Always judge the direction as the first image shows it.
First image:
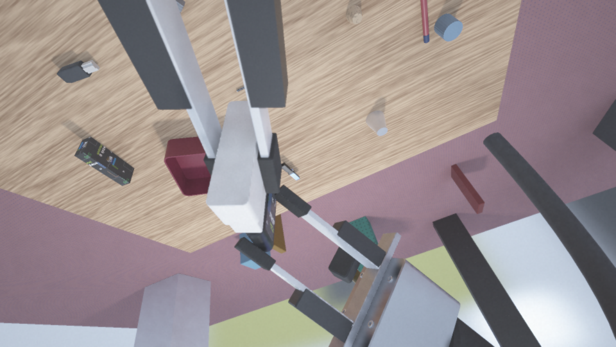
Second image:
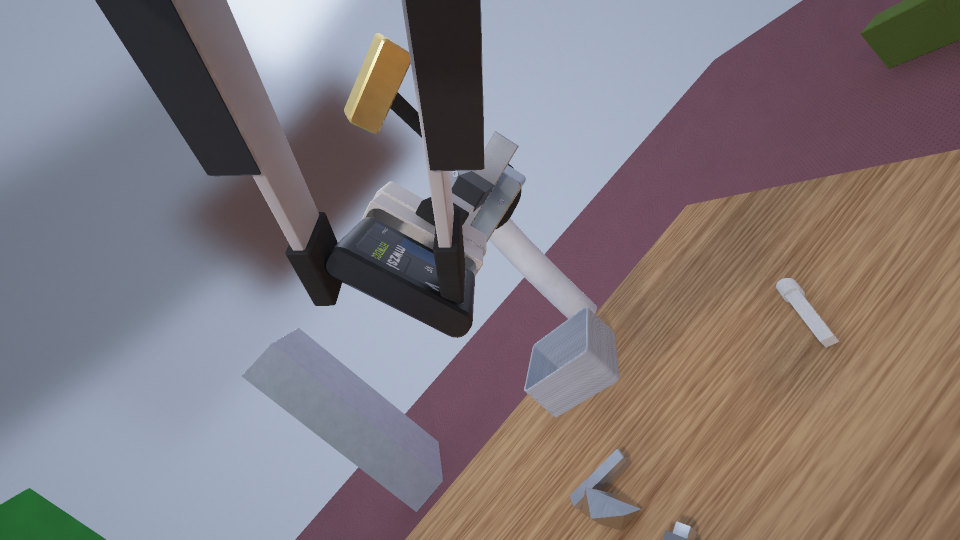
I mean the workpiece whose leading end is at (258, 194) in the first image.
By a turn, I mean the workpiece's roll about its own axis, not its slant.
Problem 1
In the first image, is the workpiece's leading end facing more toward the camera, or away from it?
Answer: toward
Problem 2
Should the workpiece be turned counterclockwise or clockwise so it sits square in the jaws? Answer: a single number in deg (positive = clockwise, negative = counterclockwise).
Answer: 32
